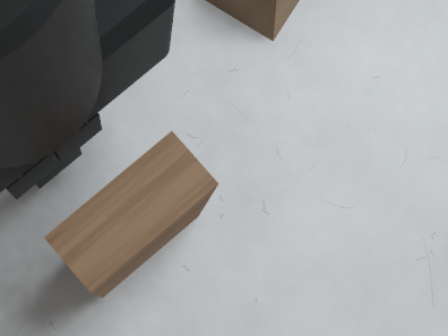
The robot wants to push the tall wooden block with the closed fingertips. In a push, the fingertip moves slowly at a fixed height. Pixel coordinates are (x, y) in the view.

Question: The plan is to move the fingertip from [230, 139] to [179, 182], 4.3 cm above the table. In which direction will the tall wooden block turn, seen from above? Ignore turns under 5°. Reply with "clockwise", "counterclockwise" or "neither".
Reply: neither
